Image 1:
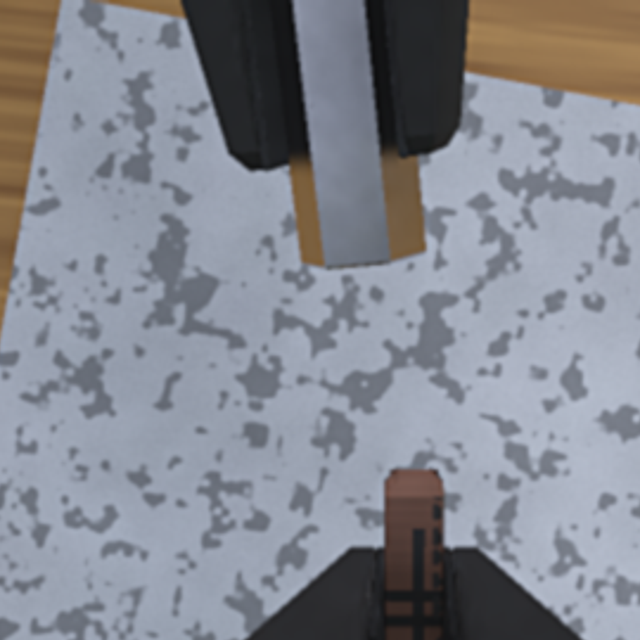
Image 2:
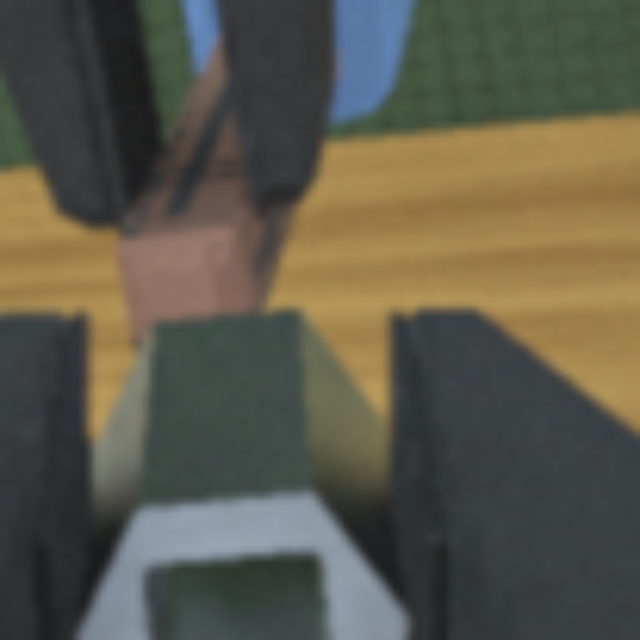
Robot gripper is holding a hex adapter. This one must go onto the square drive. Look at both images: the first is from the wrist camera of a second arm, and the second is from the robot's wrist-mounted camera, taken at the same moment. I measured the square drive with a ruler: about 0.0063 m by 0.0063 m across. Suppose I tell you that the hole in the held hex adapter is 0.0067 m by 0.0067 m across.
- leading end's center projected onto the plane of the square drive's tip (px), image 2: (281, 291)
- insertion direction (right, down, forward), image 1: [0.00, 0.94, 0.34]
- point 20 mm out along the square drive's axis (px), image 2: (133, 426)
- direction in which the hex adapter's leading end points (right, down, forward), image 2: [-0.01, -0.28, 0.96]
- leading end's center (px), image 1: (363, 259)
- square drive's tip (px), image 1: (413, 473)
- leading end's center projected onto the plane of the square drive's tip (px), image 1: (366, 473)
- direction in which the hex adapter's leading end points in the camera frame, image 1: [0.10, 0.94, 0.34]
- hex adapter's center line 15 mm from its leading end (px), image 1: (346, 102)
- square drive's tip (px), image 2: (182, 301)
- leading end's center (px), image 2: (238, 431)
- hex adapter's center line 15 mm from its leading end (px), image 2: (239, 545)
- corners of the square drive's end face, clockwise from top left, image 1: (389, 467), (437, 467), (438, 480), (389, 480)
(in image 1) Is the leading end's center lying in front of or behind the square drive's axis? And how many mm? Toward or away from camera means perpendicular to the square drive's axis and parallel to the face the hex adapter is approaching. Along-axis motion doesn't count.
0.3 mm behind
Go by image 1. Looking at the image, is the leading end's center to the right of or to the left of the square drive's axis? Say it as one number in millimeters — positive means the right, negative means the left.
-5.0
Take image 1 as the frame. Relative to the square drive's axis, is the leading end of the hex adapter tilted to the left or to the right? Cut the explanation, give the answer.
right
